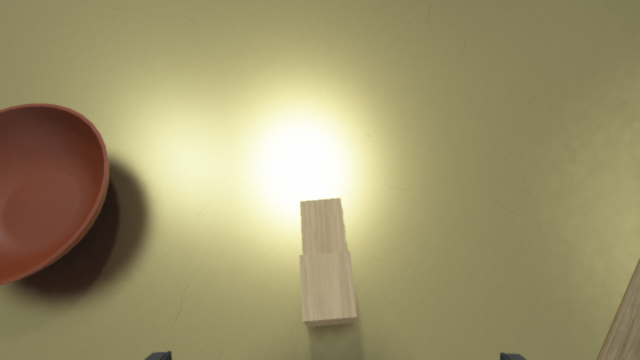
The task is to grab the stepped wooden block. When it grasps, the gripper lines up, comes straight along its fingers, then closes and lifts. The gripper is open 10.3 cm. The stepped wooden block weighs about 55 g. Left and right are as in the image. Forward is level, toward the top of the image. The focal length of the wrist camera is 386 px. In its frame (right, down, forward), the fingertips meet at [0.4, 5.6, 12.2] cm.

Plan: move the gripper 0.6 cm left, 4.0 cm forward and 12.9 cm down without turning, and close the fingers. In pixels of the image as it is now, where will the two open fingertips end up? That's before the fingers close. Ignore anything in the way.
[247, 291] and [402, 291]

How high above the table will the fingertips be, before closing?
4.2 cm

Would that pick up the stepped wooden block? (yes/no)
yes

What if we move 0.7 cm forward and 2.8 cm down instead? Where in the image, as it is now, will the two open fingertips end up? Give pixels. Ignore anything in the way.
[201, 338] and [467, 339]

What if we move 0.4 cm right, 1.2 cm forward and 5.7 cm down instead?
[231, 329] and [455, 329]

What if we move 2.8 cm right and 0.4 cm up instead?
[256, 357] and [599, 359]
